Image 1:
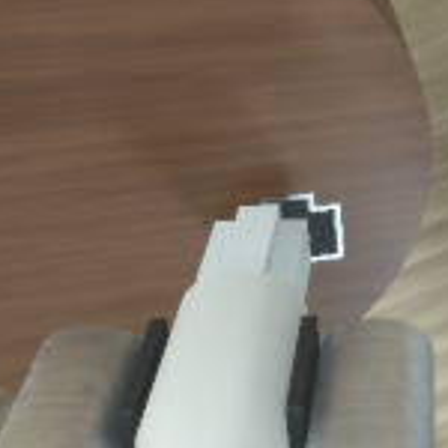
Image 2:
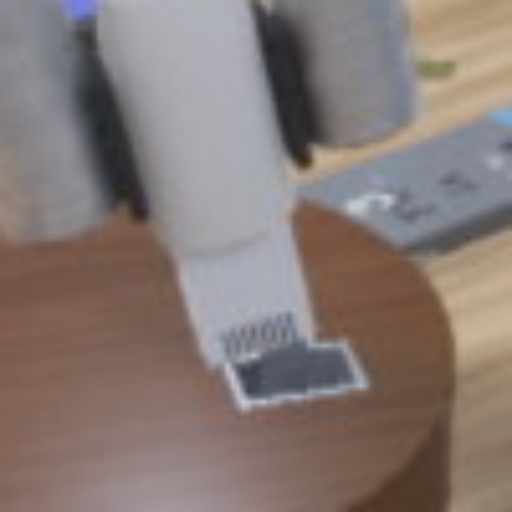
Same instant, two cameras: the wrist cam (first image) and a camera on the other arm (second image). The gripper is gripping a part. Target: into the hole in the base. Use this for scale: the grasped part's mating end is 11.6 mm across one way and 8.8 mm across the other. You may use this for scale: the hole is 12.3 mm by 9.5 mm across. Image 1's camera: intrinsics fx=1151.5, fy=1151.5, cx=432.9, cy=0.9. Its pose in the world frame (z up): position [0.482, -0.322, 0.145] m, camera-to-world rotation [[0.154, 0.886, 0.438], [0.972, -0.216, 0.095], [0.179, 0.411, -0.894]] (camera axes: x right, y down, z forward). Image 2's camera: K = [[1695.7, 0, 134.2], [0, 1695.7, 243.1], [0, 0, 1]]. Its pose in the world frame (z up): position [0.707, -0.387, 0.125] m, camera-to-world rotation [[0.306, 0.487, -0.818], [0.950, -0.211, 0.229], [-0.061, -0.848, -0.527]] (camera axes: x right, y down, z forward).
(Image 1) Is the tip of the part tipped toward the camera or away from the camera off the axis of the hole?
away
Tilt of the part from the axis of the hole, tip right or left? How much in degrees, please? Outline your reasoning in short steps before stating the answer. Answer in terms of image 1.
Tip at (263,241)
30 mm back along its center line: (222,407)
If it were straight, that would be at (277,413)
The difference has a component of 54.0 px left
At about 9.84 px/mm, that's 54.0 / 9.84 = 5.5 mm
Its back end leans asin(5.5 / 30) = 11° that way, so its tip points right
So: right, 11°
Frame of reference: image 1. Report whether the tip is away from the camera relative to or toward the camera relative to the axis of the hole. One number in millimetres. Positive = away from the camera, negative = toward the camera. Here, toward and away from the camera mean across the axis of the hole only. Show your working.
Image 1: tip at (263,241), hole at (290,237)
Image 2: tip at (256,336), hole at (294,373)
Let g be the gap along the axis, d the offset away from image 1's camera, and s the offset to the right in image 1
s ≈ -3.4 mm
In image 1 it looks 0.0 mm out along the axis: 0.59 g + 0.81 d + 0.02 s = 0.0
In image 2 it looks 3.9 mm out along the axis: 0.8 g - 0.58 d + 0.15 s = 3.9
Solving: g = 3.6 mm, d = -2.6 mm
So: -2.6
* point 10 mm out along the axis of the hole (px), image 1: (295,285)
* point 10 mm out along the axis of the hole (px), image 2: (293,294)
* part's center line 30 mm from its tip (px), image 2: (190,86)
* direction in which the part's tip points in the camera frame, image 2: [0.25, 0.83, 0.50]
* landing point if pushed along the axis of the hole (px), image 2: (256,364)
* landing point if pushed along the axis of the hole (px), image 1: (262,224)
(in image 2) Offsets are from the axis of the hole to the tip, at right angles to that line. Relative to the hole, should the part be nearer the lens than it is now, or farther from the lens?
Nearer
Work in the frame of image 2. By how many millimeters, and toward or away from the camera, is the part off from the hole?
1.7 mm away from the camera.
